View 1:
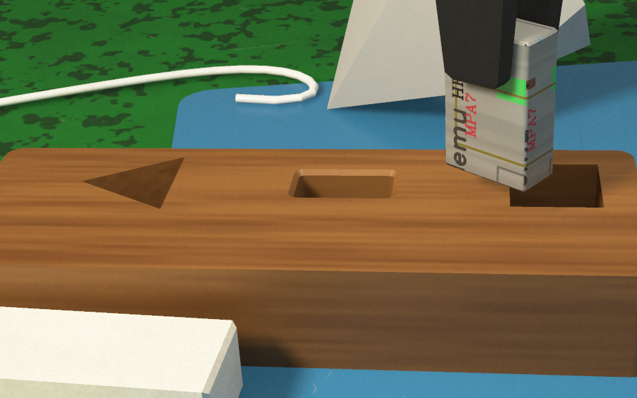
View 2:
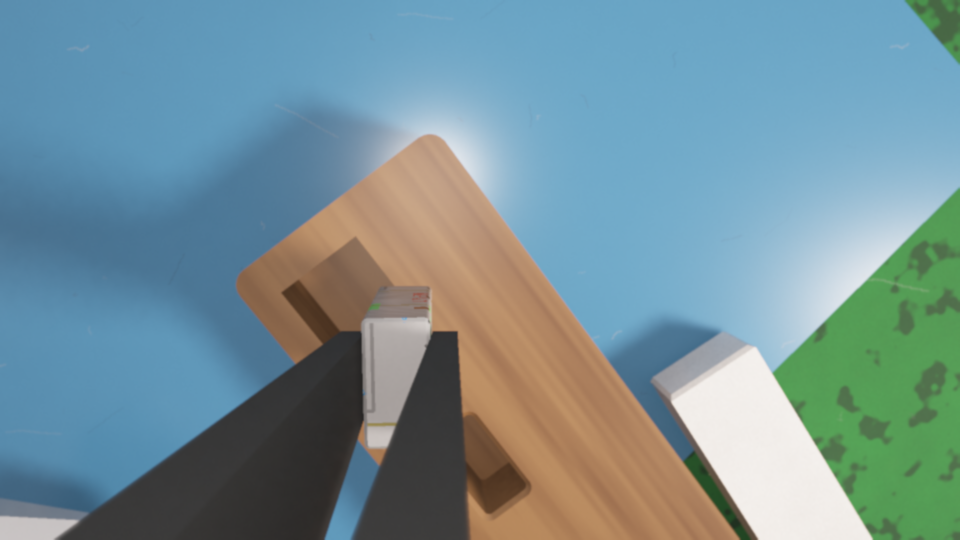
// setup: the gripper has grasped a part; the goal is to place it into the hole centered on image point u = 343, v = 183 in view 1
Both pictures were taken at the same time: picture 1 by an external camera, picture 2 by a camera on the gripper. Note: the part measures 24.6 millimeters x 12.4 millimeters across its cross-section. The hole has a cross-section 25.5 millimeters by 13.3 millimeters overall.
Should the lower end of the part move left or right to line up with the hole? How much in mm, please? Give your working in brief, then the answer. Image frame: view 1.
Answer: Tip at [498, 170], hole at [343, 183]
Gap along the axis ≈ 8.1 mm
Pushed straight in, it lands at [497, 198]
Its miss has a component of 153.6 px right
Scale that way ≈ 3.9 px/mm
Offset = 153.6 / 3.9 = 39.4 mm
So: 39.4 mm left
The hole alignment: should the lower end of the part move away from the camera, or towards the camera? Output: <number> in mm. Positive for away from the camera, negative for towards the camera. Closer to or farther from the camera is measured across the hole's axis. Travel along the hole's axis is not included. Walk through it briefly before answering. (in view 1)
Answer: View 1: tip at [498, 170], hole at [343, 183]
View 2: tip at [405, 336], hole at [479, 467]
Let g be the gap along the axis, d the offset away from view 1's camera, and s the offset to the right in view 1
s ≈ 39.4 mm
In view 1 it looks 1.2 mm out along the axis: 0.88 g + 0.47 d - 0.03 s = 1.2
In view 2 it looks -12.7 mm across the axis (right is positive): -0.85 d - 0.53 s = -12.7
Solving: g = 7.8 mm, d = -9.6 mm
So: 9.6
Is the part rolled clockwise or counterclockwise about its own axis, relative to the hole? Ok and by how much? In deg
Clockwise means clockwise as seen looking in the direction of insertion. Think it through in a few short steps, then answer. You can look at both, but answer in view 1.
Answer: Across its tip, its midline runs from [461, 157] to [537, 183]
Matched to the hole, that would run from [451, 169] to [545, 170]
So it's rolled about 37° clockwise
So: 37° clockwise
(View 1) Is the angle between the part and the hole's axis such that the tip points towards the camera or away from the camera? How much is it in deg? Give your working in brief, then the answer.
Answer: If it were straight, the part would be seen about 62° from end-on
It's seen about 62° from end-on
Its tail end leans 62 - 62 = 0°
So: 0°
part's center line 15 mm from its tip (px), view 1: [499, 115]
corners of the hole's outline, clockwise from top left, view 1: [299, 171], [394, 171], [390, 196], [292, 195]
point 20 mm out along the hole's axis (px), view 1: [340, 114]
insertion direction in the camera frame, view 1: [0.06, 0.87, 0.48]
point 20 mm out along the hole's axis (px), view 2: [484, 503]
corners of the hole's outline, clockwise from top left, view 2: [428, 444], [470, 414], [529, 488], [488, 518]
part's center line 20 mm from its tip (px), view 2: [401, 358]
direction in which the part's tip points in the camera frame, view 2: [-0.07, -0.13, 0.99]
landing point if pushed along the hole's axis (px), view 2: [407, 329]
